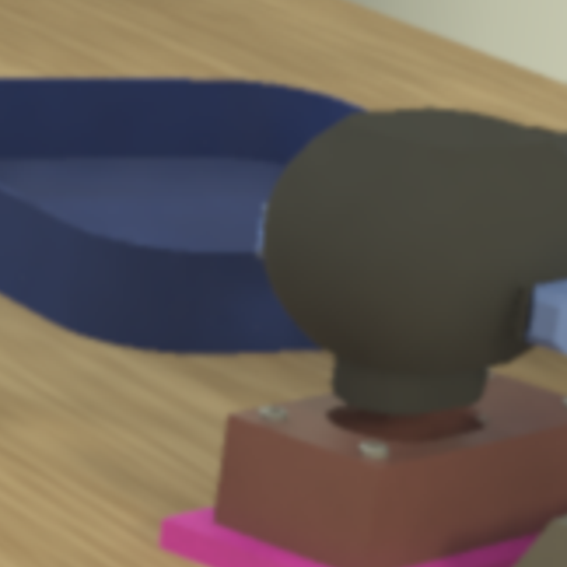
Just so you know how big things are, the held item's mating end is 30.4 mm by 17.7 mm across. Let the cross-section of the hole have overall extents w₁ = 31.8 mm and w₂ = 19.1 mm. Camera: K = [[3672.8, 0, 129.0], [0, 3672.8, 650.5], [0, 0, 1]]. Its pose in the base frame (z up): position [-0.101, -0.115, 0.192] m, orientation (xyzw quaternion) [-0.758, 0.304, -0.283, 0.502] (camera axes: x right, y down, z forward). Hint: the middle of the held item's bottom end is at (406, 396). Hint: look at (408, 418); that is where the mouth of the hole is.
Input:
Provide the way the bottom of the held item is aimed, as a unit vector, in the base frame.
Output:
[0.00, 0.00, -1.00]

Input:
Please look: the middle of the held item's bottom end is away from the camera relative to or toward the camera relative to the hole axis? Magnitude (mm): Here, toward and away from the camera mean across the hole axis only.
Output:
Can't tell exactly from this view: somewhere between 4.0 mm toward and 6.0 mm away. I'd look again from closer, or from another side.

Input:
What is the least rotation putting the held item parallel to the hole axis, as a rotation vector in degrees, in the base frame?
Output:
[0, 0, 0]

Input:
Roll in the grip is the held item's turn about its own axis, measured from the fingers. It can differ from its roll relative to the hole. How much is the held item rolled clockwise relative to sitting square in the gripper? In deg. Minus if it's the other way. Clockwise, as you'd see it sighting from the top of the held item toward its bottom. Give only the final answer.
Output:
6

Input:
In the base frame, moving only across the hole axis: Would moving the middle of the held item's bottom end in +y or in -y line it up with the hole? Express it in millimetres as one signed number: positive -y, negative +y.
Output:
-0.9

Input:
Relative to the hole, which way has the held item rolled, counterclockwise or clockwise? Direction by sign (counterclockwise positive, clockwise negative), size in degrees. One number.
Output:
-5

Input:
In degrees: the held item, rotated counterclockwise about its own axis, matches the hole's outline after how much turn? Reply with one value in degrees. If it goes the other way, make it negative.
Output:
5

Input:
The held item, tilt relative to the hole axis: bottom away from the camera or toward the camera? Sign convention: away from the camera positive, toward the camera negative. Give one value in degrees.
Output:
0

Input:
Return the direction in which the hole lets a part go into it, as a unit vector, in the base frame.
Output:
[0.00, 0.00, -1.00]
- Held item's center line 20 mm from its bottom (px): (424, 282)
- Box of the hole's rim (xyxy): [330, 397, 485, 440]
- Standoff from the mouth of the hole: 4.6 mm
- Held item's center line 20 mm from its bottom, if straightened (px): (424, 282)
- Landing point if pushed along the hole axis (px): (402, 422)
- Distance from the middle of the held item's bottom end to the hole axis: 3.0 mm
